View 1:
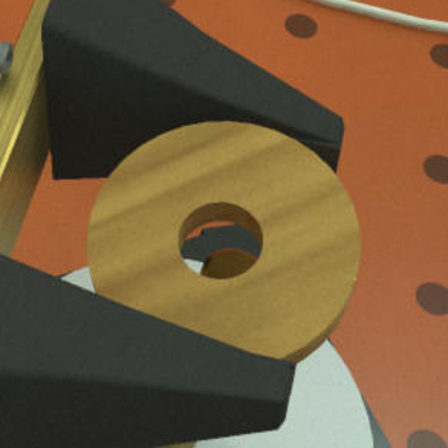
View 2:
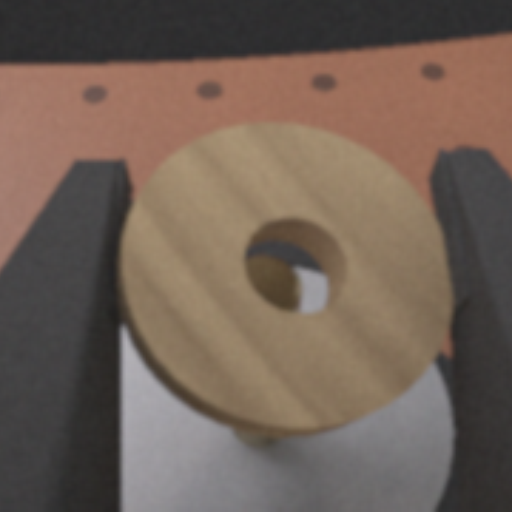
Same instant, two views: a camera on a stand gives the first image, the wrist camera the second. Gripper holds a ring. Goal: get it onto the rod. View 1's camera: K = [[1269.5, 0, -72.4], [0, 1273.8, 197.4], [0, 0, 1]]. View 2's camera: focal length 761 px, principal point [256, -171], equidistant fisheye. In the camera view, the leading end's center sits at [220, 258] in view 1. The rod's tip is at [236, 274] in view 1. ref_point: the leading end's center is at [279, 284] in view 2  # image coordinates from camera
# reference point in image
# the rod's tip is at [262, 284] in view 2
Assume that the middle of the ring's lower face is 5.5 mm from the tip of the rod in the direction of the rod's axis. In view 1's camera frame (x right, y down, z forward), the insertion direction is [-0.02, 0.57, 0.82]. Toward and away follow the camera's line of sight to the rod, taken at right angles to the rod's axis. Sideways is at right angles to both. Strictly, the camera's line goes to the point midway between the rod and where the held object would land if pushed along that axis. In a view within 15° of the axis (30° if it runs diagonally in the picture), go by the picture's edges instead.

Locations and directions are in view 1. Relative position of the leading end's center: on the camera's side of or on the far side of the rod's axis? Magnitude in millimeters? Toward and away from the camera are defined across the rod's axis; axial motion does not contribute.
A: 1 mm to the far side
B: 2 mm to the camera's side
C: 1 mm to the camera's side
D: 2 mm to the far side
B
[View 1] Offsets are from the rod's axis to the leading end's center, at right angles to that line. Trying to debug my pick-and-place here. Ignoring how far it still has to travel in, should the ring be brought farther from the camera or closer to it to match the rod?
Farther
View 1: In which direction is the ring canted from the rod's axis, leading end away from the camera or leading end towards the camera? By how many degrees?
Away, 15 deg
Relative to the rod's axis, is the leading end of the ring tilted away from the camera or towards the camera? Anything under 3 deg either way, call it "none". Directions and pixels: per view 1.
Away
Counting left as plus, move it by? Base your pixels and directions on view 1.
-3 mm
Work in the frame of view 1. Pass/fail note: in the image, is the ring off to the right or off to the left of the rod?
Off to the left
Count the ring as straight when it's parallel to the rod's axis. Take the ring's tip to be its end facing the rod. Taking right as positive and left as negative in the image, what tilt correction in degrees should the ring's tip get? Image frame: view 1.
-8°
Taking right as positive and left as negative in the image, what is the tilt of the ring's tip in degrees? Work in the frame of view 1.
8°
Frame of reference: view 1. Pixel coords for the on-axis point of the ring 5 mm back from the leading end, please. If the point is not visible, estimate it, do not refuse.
[220, 245]
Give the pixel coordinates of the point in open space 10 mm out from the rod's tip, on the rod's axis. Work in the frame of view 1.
[250, 238]
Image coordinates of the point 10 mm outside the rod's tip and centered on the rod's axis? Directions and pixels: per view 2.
[263, 244]
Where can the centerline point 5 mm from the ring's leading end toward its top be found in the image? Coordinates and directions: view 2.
[291, 270]
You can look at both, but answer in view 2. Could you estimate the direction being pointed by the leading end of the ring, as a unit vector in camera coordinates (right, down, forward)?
[-0.24, 0.79, 0.57]
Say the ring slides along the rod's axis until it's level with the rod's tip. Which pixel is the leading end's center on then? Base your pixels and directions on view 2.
[278, 305]
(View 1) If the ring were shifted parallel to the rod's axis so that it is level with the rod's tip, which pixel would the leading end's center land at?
[213, 277]
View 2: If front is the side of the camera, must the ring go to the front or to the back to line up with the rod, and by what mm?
To the back, 3 mm.
